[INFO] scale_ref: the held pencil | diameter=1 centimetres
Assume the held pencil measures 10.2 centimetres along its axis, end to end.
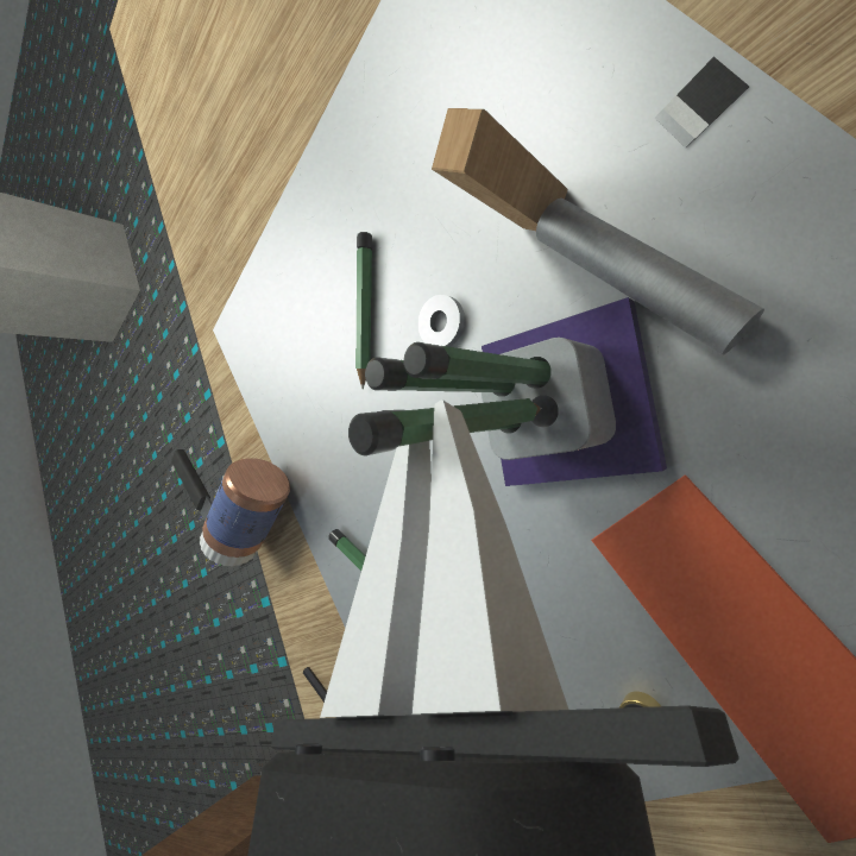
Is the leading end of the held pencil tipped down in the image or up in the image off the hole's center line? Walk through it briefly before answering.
Leading end at x=540, y=408
50 mm back along its center line: x=477, y=417
If it were straight, that would be at x=474, y=410
The difference has a component of 6.9 px down in the image
At about 3.09 px/mm, that's 6.9 / 3.09 = 2.2 mm
Its back end leans asin(2.2 / 50) = 3° that way, so its leading end points up in the image
=> Up

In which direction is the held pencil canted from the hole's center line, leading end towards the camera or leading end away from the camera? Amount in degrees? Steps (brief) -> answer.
Leading end at x=540, y=408
50 mm back along its center line: x=477, y=417
If it were straight, that would be at x=474, y=410
The difference has a component of 2.5 px towards the camera
At about 2.62 px/mm, that's 2.5 / 2.62 = 1.0 mm
Its back end leans asin(1.0 / 50) = 1° that way, so its leading end points away from the camera
=> 1° away
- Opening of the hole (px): x=543, y=411
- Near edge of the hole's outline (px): x=558, y=410
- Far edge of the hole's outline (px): x=528, y=411
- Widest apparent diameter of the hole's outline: 32 px
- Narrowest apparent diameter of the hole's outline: 30 px
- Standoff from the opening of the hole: 0.2 mm
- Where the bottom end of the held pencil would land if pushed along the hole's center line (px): x=540, y=408
